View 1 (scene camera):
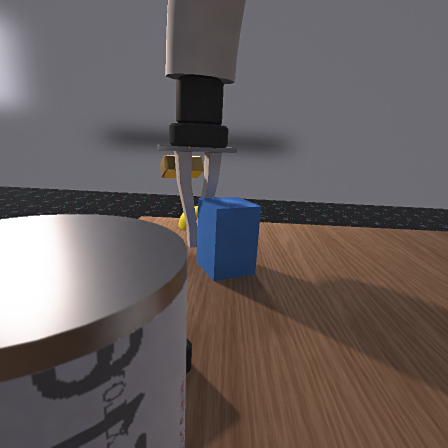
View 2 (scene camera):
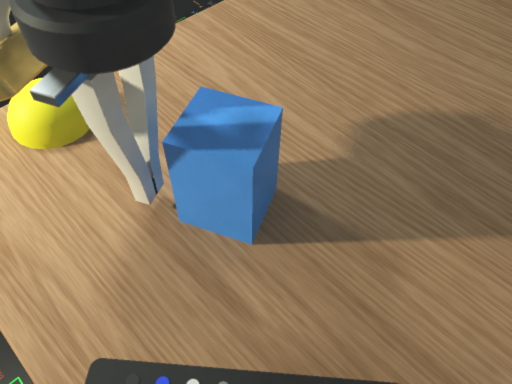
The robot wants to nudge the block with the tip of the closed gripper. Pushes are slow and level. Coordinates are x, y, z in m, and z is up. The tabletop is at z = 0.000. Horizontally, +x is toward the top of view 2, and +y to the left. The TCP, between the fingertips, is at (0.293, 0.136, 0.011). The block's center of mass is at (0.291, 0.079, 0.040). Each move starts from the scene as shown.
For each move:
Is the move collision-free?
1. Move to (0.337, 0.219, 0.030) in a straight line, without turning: Yes.
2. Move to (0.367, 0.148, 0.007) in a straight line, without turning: Yes.
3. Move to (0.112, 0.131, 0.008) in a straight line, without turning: No.
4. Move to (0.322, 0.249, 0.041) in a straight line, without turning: Yes.
